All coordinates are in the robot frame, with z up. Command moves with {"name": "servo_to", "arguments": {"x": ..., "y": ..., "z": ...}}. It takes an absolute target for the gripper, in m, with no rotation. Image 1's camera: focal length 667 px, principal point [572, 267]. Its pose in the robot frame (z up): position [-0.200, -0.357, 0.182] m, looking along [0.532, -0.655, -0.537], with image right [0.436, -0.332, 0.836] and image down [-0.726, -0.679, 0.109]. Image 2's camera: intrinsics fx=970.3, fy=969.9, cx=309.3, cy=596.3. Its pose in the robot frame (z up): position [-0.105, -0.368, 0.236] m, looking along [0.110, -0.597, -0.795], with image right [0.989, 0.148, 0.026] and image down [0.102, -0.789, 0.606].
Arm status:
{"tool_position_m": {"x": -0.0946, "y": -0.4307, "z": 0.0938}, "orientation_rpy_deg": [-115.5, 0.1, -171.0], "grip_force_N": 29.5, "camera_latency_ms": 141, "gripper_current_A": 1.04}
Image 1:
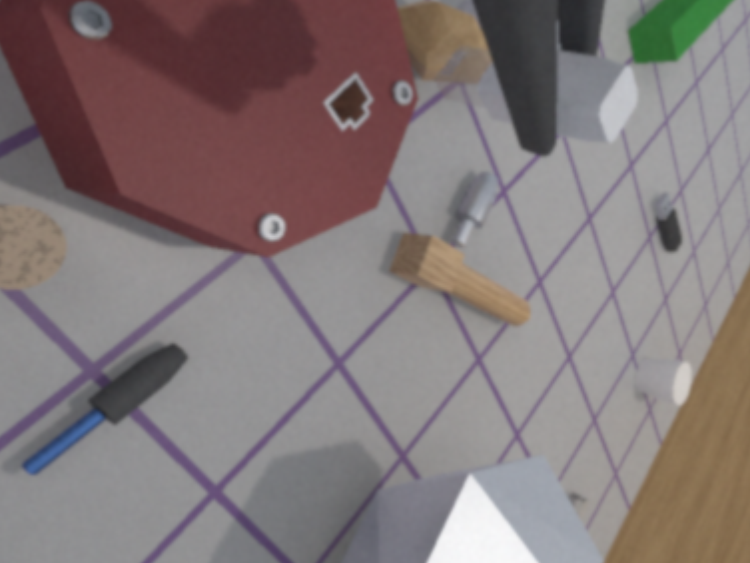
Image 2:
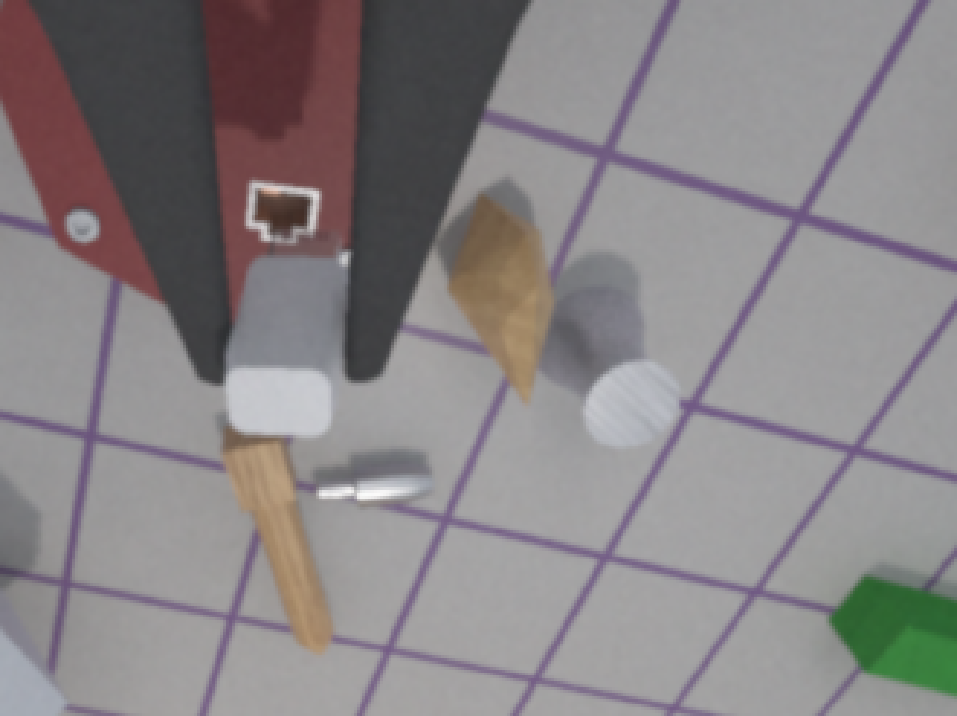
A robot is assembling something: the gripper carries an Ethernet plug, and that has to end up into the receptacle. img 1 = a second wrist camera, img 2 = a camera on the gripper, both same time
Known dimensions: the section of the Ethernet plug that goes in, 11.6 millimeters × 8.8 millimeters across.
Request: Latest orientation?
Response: [-115.5, 0.1, -171.0]

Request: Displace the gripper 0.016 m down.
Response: {"name": "servo_to", "arguments": {"x": -0.0946, "y": -0.4307, "z": 0.0778}}

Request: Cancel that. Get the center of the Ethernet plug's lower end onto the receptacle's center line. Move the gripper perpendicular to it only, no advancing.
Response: {"name": "servo_to", "arguments": {"x": -0.0981, "y": -0.4355, "z": 0.0938}}
